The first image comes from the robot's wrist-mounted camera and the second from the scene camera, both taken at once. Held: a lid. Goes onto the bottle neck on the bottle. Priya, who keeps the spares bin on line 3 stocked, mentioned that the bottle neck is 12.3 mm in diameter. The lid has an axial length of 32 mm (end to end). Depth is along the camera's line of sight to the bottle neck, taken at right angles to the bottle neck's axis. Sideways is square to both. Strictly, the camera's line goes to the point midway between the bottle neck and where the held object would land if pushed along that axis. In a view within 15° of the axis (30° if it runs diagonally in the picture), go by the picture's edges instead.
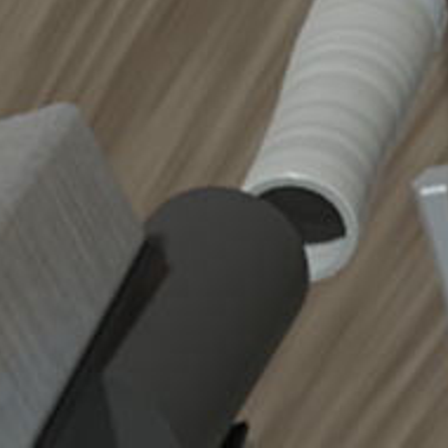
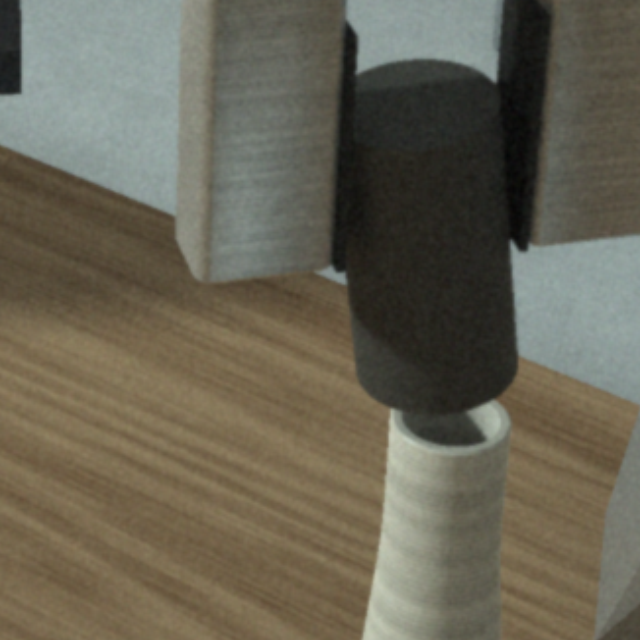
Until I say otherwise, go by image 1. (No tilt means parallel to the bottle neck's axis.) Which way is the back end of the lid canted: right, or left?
It's canted left.

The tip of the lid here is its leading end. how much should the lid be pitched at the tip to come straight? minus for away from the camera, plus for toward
+5°

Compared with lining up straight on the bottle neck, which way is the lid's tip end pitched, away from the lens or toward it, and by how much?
Away from the lens, 5°

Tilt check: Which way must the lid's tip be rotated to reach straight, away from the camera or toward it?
The tip must be rotated 5° toward the camera.

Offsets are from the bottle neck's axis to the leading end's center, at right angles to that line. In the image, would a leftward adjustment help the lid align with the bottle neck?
No

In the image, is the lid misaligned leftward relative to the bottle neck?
Yes
